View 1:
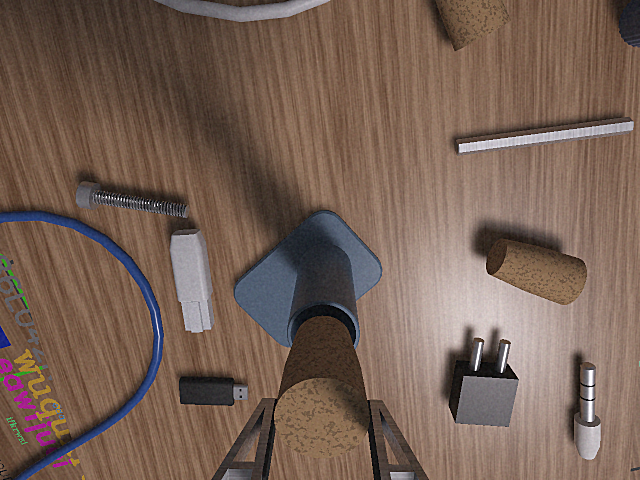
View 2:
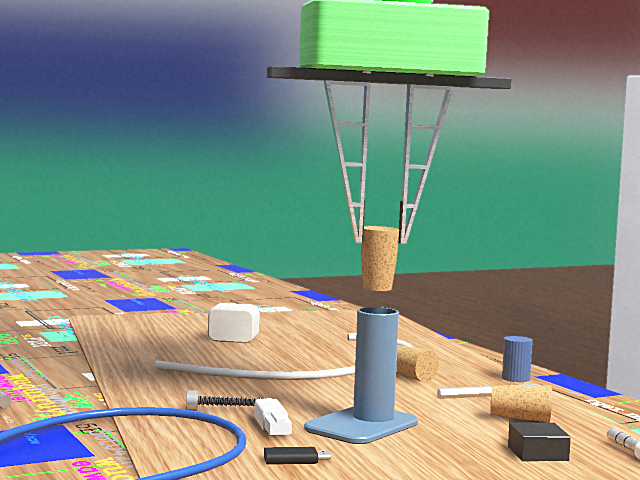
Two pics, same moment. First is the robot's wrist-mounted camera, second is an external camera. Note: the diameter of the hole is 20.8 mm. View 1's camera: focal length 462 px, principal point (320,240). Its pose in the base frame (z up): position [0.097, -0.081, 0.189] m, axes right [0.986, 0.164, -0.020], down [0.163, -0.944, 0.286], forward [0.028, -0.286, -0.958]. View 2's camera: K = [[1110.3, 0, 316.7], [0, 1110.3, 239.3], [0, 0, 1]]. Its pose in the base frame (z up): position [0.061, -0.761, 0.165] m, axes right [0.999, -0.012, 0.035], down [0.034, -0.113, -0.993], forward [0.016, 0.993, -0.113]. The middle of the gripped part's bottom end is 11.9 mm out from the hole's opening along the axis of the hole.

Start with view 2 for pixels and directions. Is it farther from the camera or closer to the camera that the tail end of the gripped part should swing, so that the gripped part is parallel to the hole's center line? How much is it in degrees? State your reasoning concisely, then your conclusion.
If it were straight, the gripped part would be seen about 81° from end-on
It's seen about 80° from end-on
Its tail end leans 81 - 80 = 1° closer to the camera, so its leading end points farther from the camera
Answer: 1 degree farther
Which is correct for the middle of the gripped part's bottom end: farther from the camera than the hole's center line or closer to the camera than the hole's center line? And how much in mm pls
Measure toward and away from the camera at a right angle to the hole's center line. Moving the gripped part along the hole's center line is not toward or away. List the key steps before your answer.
View 2: leading end at (377,288), hole at (378,310)
View 1: leading end at (323,340), hole at (323,334)
Let g be the gap along the axis, d the offset away from view 2's camera, and s the offset to the right in view 2
s ≈ -1.0 mm
In view 2 it looks 12.5 mm out along the axis: 0.98 g + 0.17 d = 12.5
In view 1 it looks 1.8 mm out along the axis: 0.47 g - 0.86 d + 0.19 s = 1.8
Solving: g = 12.0 mm, d = 4.3 mm
Answer: 4.3 mm farther
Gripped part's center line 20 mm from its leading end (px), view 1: (322,381)
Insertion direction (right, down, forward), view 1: [0.02, -0.29, 0.96]
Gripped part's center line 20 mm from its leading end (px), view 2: (379,253)
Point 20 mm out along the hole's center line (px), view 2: (379,275)
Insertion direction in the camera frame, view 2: [-0.04, 0.99, 0.11]
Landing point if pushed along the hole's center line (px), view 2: (376,309)
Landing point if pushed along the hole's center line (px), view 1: (323,322)
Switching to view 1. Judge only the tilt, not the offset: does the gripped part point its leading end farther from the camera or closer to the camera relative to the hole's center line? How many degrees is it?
1 degree closer
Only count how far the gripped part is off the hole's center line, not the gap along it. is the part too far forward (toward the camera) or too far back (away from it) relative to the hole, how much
too far forward, 4.4 mm
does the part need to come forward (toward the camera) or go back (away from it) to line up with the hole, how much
back, 4.4 mm
